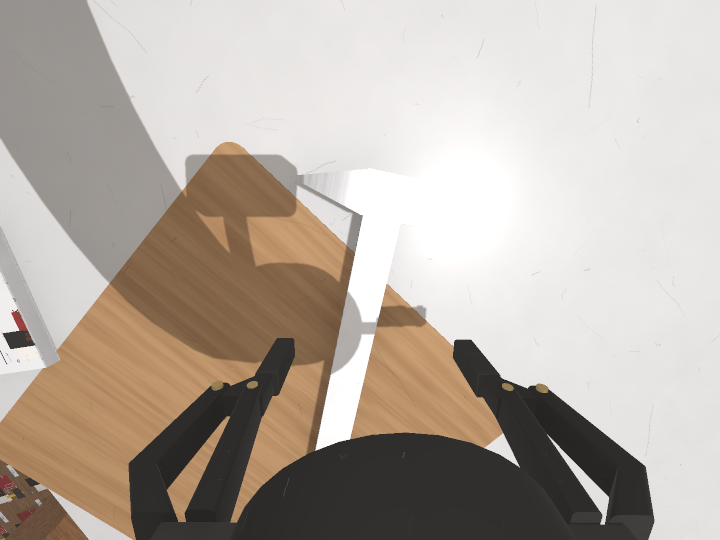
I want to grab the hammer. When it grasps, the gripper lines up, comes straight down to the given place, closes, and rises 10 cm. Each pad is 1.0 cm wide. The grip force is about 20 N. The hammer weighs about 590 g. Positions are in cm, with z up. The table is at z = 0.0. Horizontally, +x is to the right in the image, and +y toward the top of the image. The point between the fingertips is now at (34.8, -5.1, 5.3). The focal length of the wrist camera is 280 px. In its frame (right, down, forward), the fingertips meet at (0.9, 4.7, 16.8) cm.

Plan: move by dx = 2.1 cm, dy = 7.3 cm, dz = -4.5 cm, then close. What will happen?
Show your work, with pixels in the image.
Open fingertips: (333, 220) and (469, 221)
Their height above the table: 0.8 cm
Way in: clear.
The fingers overlap it by 2.0 cm from their tips.
Width at the pads: 6.4 cm
Once gripped, the pads press on it about 10° from head-on.
Weight: about 590 g
Center of mass: (384, 224), 1.3 cm horizontally from the middle of where it's gripped
The pads can hold that.
Answer: It's held firmly, and lifts cleanly.

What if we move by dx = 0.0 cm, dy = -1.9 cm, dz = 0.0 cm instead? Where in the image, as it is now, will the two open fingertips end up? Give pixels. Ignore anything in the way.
(296, 375) and (450, 377)

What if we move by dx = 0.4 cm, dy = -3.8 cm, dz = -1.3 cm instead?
(308, 388) and (448, 390)

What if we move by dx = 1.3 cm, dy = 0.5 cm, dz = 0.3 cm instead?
(314, 341) and (476, 343)

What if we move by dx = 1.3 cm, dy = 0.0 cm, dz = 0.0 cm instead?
(316, 347) and (474, 349)

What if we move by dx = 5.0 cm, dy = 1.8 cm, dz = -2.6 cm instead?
(376, 303) and (516, 305)
